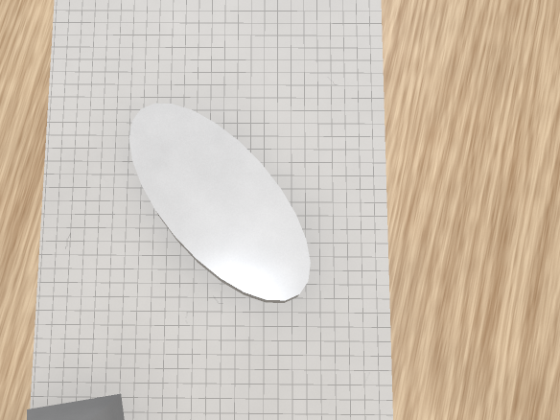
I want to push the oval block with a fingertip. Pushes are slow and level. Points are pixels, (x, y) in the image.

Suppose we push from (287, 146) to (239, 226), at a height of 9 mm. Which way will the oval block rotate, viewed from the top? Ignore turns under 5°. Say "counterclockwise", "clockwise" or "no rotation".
clockwise
